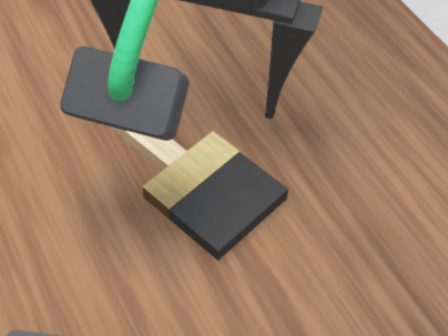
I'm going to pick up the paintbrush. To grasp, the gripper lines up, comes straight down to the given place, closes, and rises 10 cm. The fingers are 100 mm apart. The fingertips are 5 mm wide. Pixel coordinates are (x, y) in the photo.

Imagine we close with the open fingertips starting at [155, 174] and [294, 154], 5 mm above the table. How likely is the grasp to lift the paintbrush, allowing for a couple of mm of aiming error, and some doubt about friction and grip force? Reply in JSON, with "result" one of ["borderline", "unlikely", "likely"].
{"result": "borderline"}
